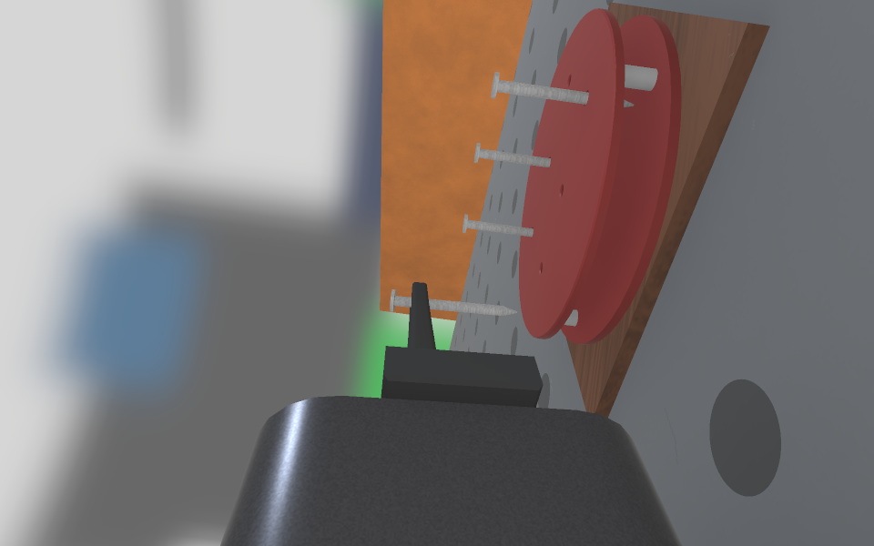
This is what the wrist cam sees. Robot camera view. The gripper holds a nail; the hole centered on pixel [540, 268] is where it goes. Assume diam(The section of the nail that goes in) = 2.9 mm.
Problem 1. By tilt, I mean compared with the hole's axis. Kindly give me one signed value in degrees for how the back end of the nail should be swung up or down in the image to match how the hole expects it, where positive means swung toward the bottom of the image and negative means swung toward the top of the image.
-2°
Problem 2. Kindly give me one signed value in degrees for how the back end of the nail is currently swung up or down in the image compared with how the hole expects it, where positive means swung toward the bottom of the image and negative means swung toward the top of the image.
+2°
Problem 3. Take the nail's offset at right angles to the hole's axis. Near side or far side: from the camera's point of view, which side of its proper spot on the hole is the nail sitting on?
Near side
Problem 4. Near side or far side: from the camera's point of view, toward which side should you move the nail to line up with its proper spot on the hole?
Far side
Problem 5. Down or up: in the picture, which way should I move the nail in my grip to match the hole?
up
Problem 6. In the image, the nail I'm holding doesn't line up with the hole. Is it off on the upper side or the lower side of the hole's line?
lower
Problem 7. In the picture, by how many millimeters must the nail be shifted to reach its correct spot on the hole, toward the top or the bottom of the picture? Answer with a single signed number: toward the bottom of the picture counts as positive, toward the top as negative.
-14.0 mm
